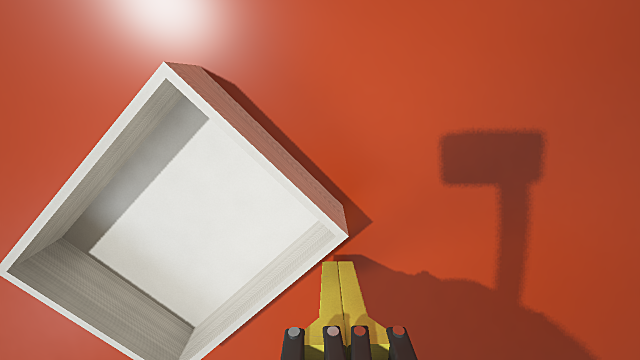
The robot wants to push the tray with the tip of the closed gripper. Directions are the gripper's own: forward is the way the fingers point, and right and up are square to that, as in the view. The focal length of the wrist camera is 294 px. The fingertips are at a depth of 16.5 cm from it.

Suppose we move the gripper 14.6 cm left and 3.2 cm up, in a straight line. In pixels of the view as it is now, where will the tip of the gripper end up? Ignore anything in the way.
(60, 232)

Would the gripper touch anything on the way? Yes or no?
Yes

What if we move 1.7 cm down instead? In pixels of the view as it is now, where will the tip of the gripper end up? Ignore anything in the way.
(337, 303)
